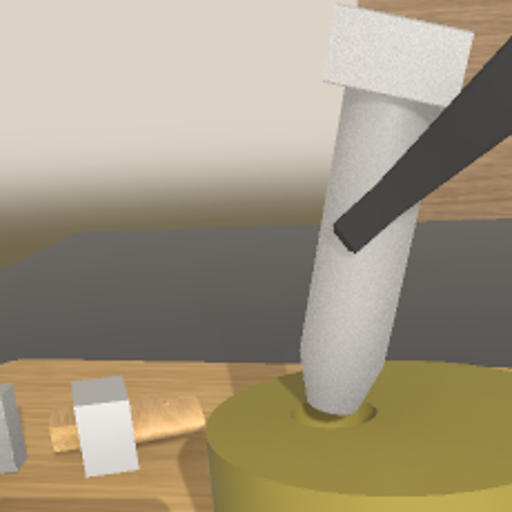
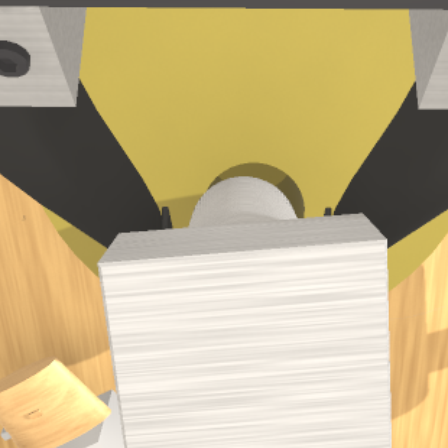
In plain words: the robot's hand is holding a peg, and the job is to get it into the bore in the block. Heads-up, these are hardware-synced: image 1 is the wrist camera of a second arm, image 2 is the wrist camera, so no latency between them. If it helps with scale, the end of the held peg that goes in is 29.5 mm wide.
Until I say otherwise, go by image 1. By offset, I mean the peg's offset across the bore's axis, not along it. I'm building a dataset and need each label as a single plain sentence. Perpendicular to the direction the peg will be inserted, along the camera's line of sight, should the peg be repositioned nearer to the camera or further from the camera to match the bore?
It should be repositioned nearer to the camera.

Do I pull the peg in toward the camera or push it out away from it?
Pull it in toward the camera, 3.3 mm.

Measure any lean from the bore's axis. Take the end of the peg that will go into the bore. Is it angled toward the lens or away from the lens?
Away from the lens

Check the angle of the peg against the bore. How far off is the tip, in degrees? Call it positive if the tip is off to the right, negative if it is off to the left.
-12°

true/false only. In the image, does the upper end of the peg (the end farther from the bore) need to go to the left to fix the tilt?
true

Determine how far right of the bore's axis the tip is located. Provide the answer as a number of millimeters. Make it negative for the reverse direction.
-0.3
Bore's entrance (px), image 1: (333, 412)
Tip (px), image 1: (332, 403)
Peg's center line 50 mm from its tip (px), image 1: (360, 263)
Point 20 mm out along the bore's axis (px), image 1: (331, 357)
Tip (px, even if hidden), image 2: (242, 217)
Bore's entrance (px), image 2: (253, 211)
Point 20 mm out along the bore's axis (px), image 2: (253, 240)
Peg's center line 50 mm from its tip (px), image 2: (245, 259)
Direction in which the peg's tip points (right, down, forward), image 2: [-0.02, -0.29, 0.96]
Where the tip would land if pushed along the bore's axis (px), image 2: (242, 214)
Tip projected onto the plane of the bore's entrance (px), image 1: (332, 409)
